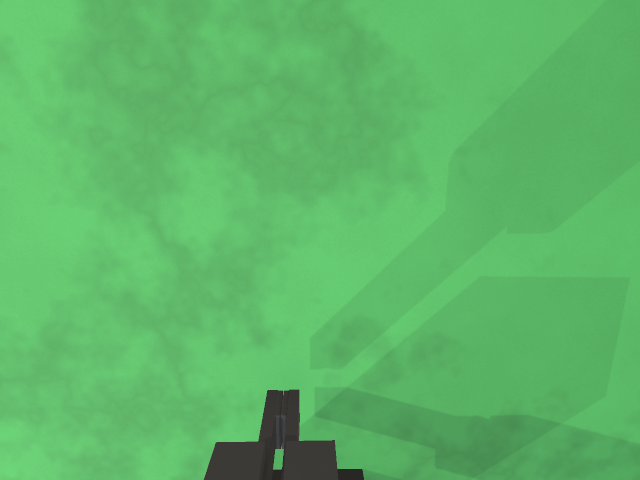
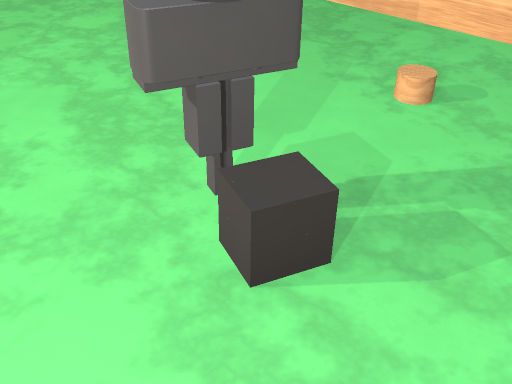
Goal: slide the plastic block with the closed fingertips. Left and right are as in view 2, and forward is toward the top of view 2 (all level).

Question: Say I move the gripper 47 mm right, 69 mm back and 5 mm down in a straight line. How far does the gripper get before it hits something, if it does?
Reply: About 27 mm
